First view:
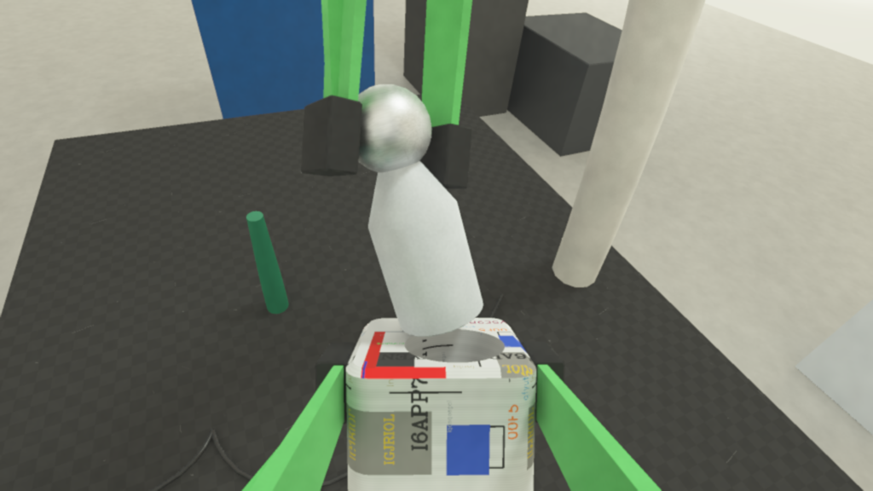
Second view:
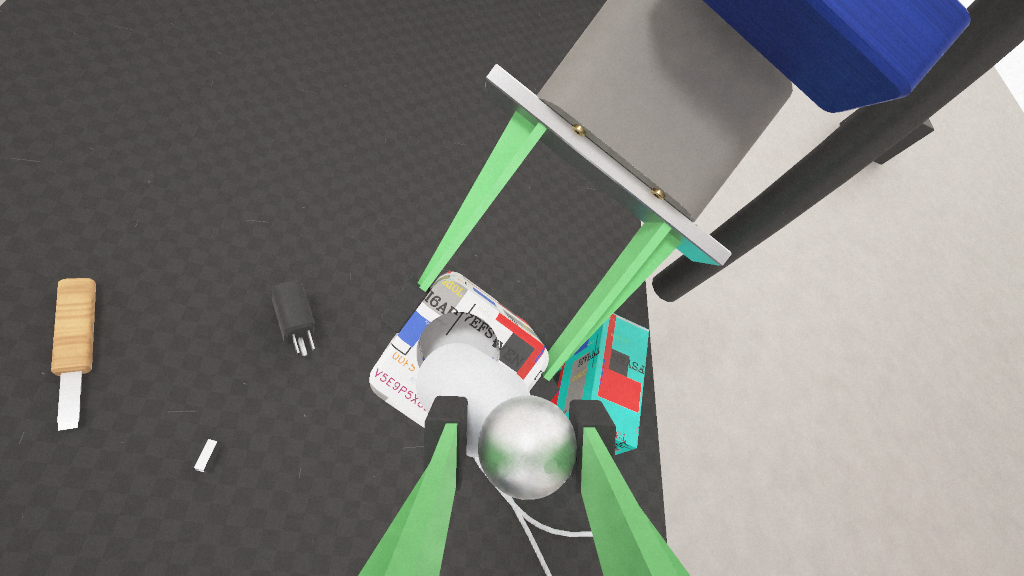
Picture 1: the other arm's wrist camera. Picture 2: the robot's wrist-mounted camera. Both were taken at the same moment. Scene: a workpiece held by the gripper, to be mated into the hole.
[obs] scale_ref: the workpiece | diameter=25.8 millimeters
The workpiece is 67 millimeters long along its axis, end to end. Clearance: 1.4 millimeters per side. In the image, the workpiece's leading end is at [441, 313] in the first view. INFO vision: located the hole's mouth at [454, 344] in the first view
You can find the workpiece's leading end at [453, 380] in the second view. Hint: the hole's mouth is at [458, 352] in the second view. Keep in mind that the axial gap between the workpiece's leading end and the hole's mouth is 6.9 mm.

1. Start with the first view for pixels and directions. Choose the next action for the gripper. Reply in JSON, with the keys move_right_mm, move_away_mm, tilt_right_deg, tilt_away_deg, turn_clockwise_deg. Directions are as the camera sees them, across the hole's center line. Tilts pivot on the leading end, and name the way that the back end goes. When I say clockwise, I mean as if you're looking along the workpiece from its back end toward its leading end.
{"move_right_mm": 3.9, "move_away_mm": -6.9, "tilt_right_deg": 15, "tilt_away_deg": 12, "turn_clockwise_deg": 0}
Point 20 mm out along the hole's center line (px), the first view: [454, 275]
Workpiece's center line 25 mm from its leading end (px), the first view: [419, 236]
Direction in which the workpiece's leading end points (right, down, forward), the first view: [0.26, 0.93, 0.27]
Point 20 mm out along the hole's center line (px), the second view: [457, 367]
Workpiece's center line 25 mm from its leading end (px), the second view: [480, 404]
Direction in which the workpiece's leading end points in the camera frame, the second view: [-0.40, -0.09, 0.91]
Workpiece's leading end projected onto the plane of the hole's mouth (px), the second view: [454, 375]
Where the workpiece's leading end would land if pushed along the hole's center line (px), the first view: [441, 336]
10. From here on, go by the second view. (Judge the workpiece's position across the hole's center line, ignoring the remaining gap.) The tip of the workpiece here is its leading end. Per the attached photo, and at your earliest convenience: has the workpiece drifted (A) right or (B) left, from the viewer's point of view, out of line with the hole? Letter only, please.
B
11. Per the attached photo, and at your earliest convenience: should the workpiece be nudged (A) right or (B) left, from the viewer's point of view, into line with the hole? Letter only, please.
A
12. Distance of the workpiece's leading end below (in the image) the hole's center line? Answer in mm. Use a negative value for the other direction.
8
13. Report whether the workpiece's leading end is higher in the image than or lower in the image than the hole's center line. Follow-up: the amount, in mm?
8 mm lower
